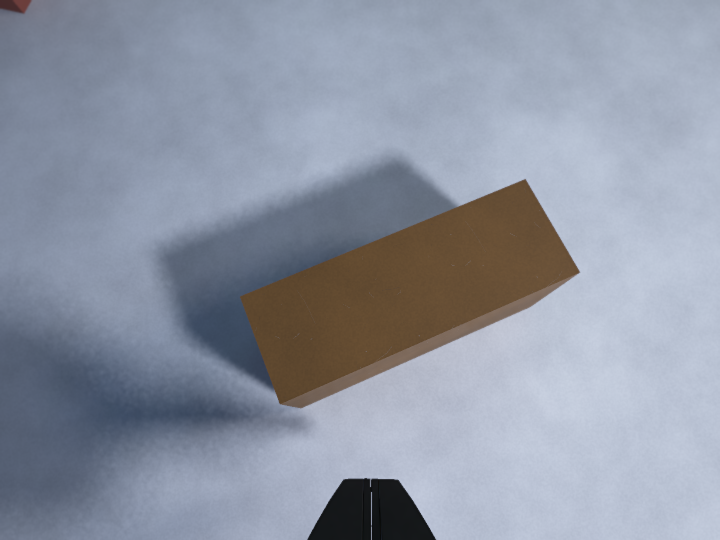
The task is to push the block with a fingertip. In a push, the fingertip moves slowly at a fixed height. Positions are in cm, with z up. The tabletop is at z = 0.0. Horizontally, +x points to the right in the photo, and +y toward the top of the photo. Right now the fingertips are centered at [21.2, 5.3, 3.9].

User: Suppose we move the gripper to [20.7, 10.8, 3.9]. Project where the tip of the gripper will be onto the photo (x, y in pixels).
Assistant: [355, 323]

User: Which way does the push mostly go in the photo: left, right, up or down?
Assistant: up

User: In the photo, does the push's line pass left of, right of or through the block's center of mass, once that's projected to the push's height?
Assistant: Left of it

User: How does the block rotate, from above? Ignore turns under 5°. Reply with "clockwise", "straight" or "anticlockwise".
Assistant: clockwise

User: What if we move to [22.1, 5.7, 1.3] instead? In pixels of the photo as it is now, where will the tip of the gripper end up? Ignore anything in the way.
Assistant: [392, 463]

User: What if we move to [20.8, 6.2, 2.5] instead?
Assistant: [359, 452]

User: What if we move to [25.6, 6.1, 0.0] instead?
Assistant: [476, 452]

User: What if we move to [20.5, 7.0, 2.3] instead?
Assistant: [352, 431]

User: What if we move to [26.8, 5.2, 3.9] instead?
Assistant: [539, 487]

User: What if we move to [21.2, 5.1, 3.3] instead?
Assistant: [370, 487]

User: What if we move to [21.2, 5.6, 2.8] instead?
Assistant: [370, 470]
